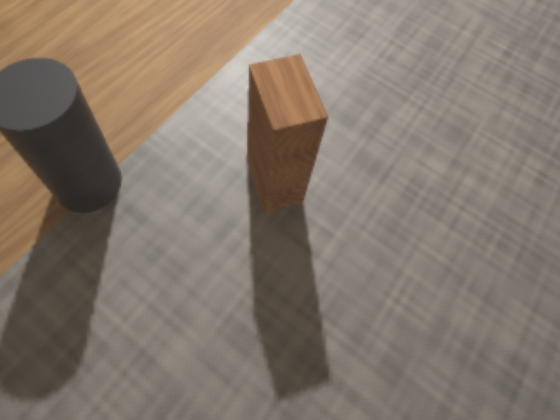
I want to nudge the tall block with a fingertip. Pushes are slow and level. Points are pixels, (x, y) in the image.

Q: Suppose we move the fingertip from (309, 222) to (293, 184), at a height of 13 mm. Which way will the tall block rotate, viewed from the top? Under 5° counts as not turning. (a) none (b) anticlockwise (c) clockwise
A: b
